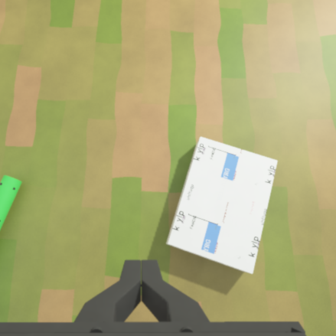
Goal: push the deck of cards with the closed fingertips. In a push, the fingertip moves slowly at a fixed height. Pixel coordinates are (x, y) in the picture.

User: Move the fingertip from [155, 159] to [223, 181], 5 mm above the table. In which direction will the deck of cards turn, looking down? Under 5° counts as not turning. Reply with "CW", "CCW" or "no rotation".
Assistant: CW
